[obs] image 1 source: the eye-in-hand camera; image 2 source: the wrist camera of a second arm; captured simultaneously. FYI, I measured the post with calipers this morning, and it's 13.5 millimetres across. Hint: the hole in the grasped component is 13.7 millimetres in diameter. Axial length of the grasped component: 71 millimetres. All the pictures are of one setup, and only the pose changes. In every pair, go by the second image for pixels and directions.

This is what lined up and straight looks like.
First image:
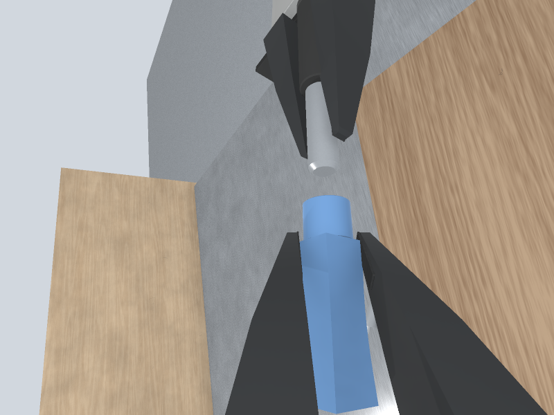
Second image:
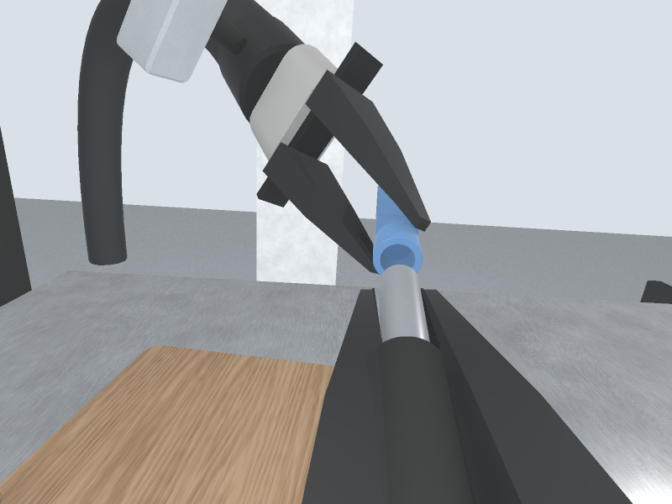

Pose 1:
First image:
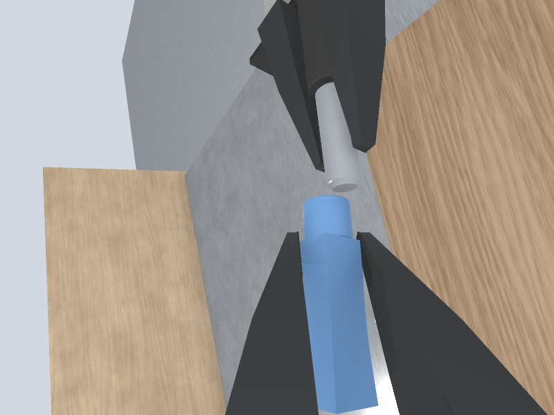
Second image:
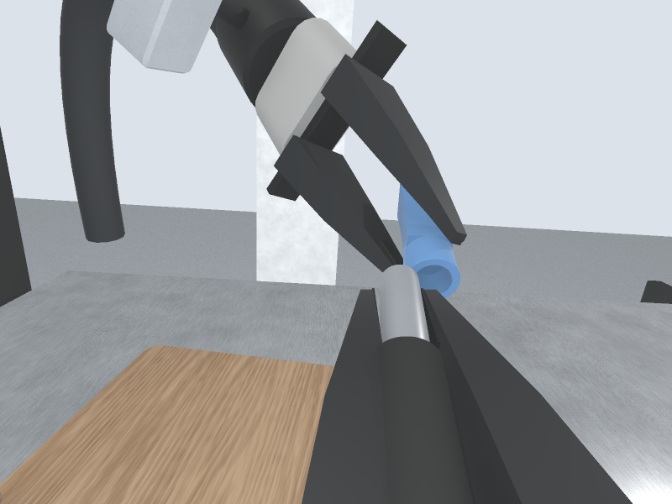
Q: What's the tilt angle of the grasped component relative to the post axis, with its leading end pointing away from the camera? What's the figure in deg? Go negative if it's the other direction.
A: 6
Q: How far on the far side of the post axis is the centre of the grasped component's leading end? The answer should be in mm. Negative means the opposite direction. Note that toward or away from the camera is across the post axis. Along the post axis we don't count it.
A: 4
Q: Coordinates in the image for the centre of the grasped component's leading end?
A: (432, 280)
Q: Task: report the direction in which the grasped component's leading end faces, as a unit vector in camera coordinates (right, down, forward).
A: [-0.09, 0.52, -0.85]
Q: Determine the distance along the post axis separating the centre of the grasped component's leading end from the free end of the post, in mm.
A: 2 mm

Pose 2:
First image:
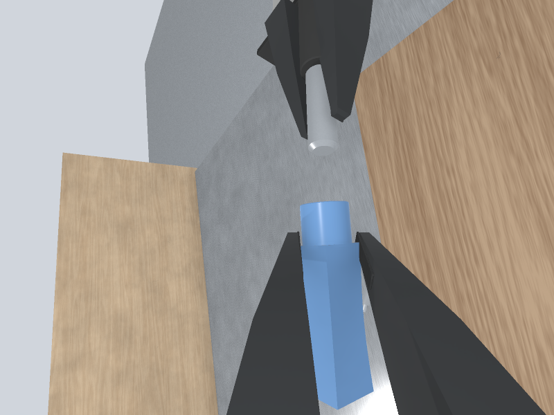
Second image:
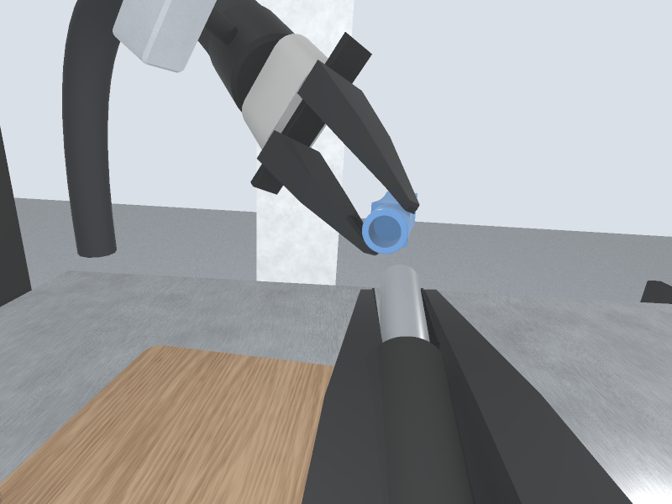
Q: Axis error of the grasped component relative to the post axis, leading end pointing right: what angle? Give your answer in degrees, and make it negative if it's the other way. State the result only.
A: -7
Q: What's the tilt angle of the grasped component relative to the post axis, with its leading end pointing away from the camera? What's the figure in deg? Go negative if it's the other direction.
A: -12
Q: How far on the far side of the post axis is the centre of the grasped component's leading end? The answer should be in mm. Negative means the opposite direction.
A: -7
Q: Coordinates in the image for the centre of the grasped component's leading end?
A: (384, 231)
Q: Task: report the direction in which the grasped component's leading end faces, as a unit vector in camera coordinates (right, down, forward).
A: [-0.25, 0.24, -0.94]
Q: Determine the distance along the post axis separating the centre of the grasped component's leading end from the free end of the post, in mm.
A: 28 mm

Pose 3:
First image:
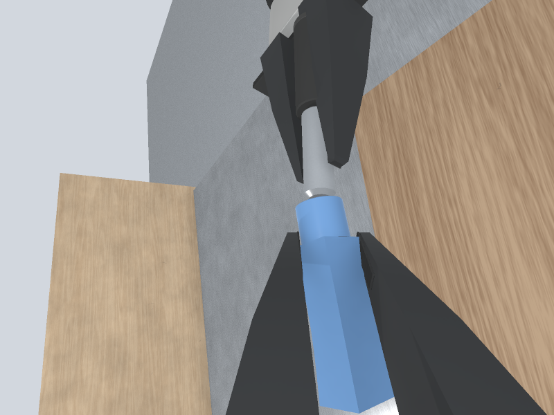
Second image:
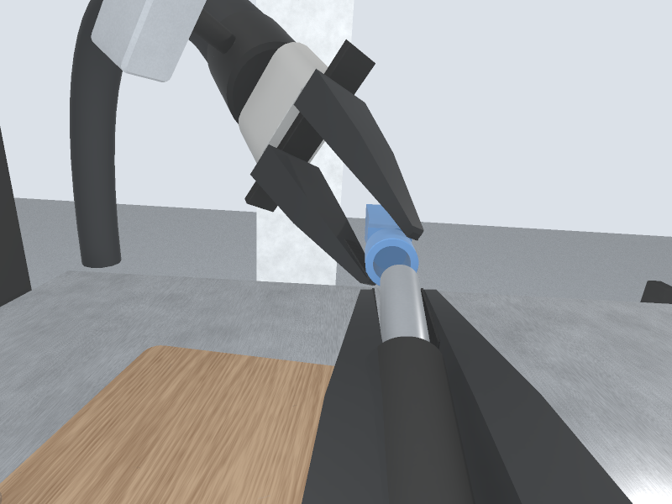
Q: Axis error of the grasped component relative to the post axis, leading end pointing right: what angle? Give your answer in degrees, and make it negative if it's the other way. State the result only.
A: 3
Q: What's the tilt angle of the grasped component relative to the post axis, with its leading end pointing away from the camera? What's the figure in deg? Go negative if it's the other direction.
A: -8
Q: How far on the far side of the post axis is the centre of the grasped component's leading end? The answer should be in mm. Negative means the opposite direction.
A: -4
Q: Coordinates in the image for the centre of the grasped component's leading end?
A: (391, 264)
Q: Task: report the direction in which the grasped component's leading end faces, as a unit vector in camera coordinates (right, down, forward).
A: [-0.06, 0.29, -0.96]
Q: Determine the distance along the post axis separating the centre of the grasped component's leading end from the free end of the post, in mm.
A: 4 mm
